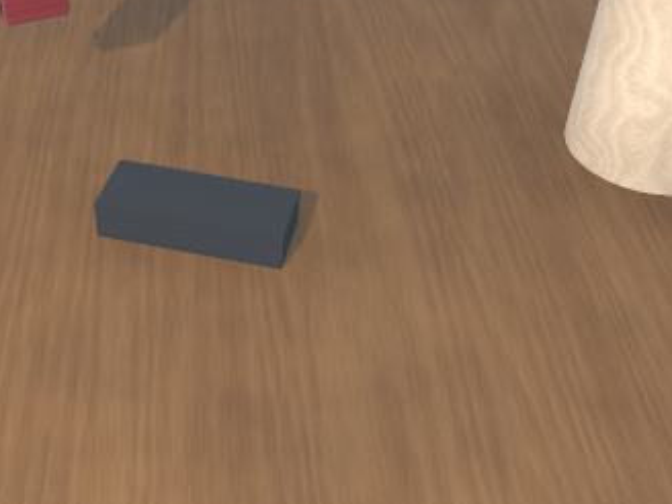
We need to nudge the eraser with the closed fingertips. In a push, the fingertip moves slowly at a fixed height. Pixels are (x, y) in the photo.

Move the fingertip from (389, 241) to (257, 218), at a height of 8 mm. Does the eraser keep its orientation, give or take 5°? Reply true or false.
true
